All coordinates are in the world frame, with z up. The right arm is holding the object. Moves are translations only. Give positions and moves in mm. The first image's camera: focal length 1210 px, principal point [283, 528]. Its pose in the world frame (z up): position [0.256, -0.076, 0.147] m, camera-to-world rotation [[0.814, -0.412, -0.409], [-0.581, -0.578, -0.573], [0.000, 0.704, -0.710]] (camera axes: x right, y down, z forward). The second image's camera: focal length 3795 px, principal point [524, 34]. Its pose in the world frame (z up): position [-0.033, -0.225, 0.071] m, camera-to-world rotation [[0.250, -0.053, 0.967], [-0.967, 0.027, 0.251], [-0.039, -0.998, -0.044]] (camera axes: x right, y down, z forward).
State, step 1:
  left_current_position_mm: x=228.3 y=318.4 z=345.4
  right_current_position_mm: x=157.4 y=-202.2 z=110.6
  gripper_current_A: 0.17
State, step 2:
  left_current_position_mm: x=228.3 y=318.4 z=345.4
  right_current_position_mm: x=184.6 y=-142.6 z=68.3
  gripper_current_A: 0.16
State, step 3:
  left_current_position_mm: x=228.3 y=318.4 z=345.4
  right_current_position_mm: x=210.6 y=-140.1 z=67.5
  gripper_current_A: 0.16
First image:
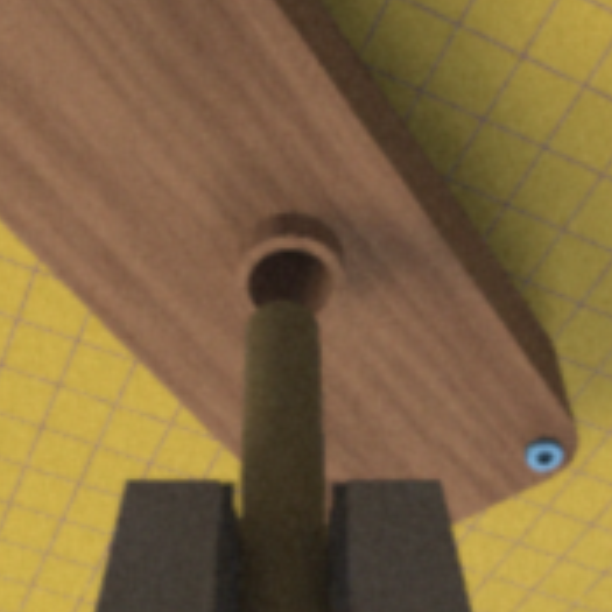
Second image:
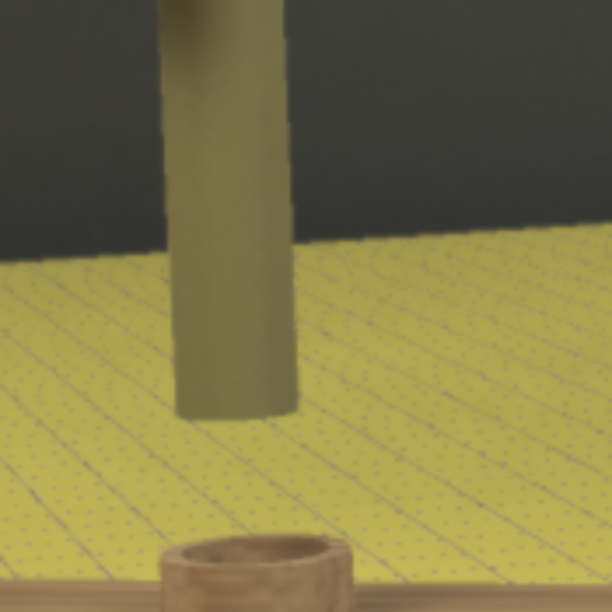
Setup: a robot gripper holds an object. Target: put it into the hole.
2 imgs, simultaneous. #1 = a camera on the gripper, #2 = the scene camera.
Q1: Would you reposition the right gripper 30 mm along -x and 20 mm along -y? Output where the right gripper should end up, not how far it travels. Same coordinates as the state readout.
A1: x=180.6 y=-160.1 z=67.5
